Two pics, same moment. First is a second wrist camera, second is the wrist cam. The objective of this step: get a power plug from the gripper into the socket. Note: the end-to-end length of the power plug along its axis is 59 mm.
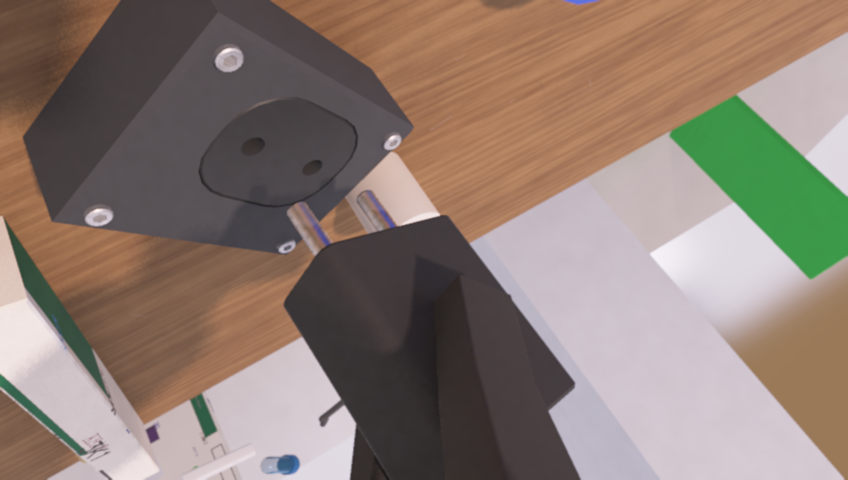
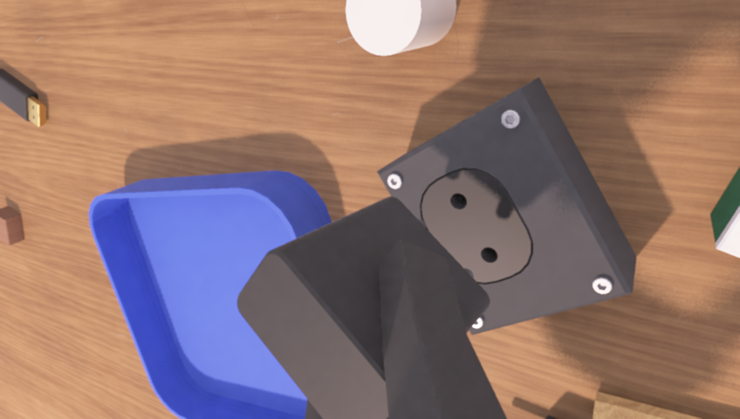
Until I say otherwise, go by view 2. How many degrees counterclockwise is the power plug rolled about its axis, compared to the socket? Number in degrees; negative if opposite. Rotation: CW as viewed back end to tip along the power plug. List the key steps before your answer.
Across its tip, its midline runs from (415, 220) to (472, 280)
Matched to the socket, that would run from (424, 212) to (461, 286)
So it's rolled about 20° counterclockwise
Answer: 20
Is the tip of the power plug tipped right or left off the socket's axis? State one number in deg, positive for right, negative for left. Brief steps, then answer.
Tip at (443, 249)
50 mm back along its center line: (339, 328)
If it were straight, that would be at (353, 353)
The difference has a component of 15.5 px left
At about 4.52 px/mm, that's 15.5 / 4.52 = 3.4 mm
Its back end leans asin(3.4 / 50) = 4° that way, so its tip points right
Answer: 4
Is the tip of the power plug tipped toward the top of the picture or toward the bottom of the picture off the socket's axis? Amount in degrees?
down, 6 deg
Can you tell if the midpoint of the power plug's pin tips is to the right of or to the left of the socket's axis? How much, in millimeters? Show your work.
Tip at (443, 249), socket at (474, 228)
Gap along the axis ≈ 15.7 mm
Pushed straight in, it lands at (461, 228)
Its miss has a component of 12.3 px left
Scale that way ≈ 3.23 px/mm
Offset = 12.3 / 3.23 = 3.8 mm
Answer: left, 3.8 mm
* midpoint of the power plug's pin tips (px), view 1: (331, 200)
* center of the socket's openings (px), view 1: (284, 157)
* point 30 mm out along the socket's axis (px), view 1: (346, 263)
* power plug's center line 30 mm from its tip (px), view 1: (410, 315)
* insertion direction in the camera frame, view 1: [-0.51, -0.76, 0.39]
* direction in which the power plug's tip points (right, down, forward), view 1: [-0.57, -0.77, 0.29]
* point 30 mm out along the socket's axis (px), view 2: (437, 273)
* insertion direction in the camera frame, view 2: [0.48, -0.35, 0.80]
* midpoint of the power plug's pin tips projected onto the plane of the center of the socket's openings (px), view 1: (299, 148)
